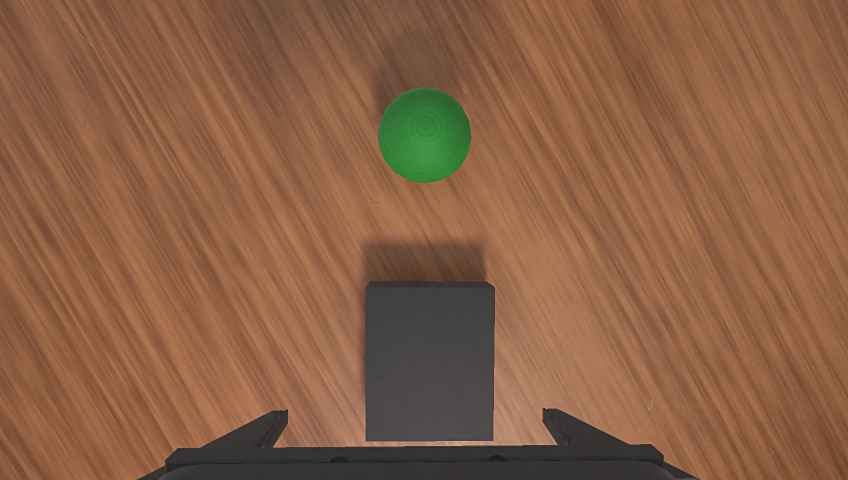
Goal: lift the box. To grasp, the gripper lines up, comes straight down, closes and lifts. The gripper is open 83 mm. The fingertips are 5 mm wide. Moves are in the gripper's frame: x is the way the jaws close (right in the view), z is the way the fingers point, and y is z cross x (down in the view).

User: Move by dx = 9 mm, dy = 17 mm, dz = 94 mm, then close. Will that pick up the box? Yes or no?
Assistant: No

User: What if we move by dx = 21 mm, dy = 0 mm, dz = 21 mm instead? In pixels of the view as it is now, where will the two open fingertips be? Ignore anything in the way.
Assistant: (360, 391) and (580, 390)

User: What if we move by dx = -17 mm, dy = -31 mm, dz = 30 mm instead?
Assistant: (265, 303) and (477, 303)

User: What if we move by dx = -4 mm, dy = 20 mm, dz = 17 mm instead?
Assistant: (290, 450) and (516, 448)

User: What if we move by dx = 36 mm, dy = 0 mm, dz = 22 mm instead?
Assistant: (400, 390) and (617, 389)
